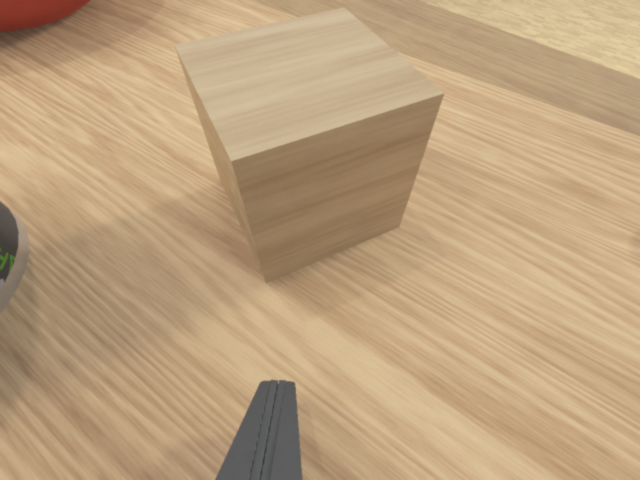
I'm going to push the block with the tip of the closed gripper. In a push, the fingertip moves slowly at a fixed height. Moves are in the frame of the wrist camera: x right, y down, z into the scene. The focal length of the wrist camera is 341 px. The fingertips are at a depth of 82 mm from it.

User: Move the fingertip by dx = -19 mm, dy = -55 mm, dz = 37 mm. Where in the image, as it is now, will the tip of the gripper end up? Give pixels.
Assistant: (236, 185)

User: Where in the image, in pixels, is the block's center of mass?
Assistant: (303, 149)

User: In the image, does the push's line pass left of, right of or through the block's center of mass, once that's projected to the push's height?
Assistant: Left of it

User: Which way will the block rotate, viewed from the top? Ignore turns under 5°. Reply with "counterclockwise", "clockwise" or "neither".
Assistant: clockwise

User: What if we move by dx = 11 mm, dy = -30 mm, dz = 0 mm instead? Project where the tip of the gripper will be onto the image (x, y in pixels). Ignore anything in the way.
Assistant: (325, 266)

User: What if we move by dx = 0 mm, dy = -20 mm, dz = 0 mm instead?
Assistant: (278, 306)

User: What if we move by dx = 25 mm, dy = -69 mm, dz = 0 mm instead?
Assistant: (380, 104)

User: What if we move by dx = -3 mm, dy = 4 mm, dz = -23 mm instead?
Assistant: (243, 471)
